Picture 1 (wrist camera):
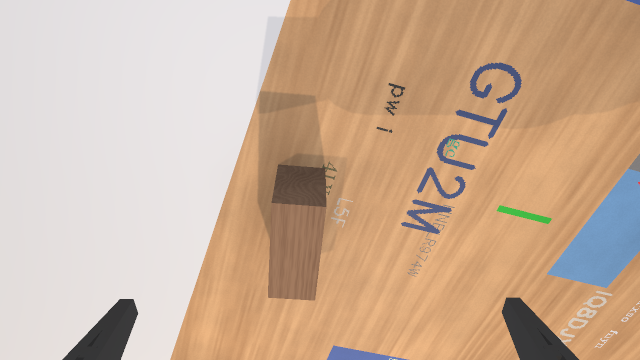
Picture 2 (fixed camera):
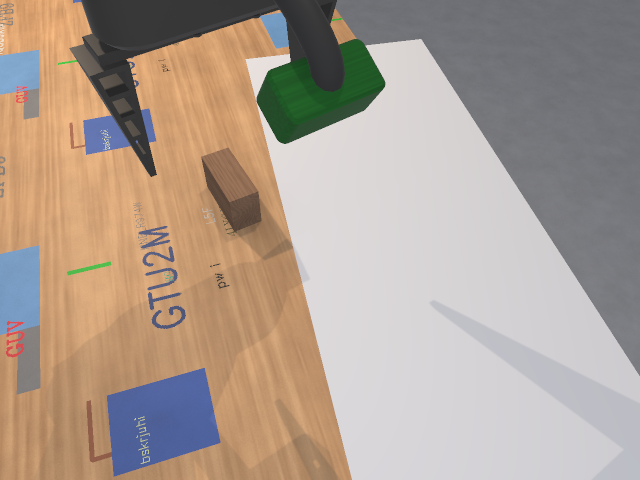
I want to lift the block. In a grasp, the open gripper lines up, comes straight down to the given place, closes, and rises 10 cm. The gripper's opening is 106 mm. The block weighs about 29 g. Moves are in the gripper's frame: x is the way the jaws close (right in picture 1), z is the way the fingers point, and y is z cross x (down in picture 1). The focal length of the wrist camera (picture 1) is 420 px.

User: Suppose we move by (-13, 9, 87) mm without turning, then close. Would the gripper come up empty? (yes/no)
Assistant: no

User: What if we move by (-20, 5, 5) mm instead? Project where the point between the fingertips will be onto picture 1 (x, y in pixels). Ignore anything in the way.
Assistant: (253, 305)

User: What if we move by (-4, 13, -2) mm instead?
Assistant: (308, 340)
